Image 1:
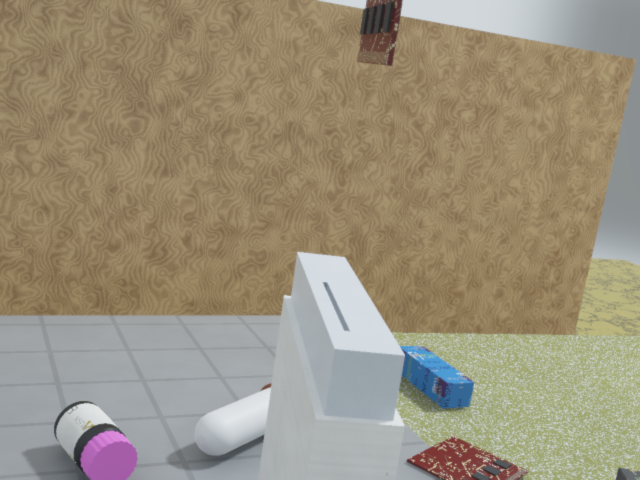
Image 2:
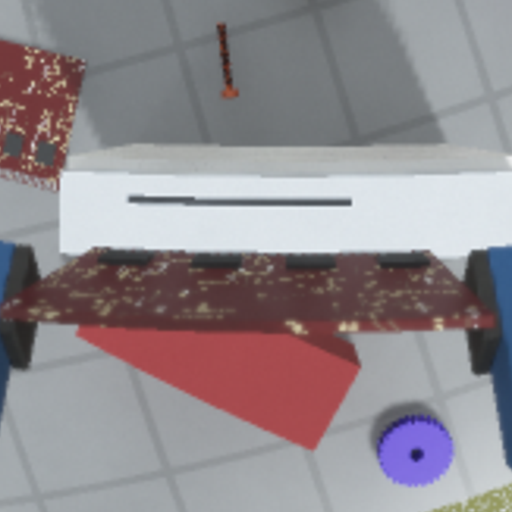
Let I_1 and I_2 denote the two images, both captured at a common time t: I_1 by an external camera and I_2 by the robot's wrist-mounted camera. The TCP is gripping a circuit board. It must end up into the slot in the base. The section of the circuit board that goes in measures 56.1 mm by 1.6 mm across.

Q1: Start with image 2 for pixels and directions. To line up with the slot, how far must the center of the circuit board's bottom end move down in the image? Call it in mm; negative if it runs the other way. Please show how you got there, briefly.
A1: Leading end at [261, 256], slot at [239, 202]
Gap along the axis ≈ 84.6 mm
Pushed straight in, it lands at [268, 208]
Its miss has a component of 6.3 px down in the image
Scale that way ≈ 3.86 px/mm
Offset = 6.3 / 3.86 = 1.6 mm
Final answer: -1.6
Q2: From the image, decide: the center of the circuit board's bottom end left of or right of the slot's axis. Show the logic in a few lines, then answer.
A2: Leading end at [261, 256], slot at [239, 202]
Gap along the axis ≈ 84.6 mm
Pushed straight in, it lands at [268, 208]
Its miss has a component of 29.8 px right
Scale that way ≈ 4.0 px/mm
Offset = 29.8 / 4.0 = 7.4 mm
Final answer: right
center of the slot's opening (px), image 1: [334, 304]
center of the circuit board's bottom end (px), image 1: [372, 63]
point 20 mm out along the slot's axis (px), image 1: [343, 250]
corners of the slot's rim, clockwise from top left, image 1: [322, 282], [327, 282], [350, 331], [343, 330]
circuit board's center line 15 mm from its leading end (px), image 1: [379, 18]
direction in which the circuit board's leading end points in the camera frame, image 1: [-0.14, 0.96, 0.22]
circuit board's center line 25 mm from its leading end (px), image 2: [254, 281]
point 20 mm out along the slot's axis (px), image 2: [235, 209]
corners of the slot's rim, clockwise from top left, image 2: [128, 195], [350, 198], [350, 206], [128, 203]
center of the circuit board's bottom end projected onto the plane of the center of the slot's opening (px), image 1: [336, 298]
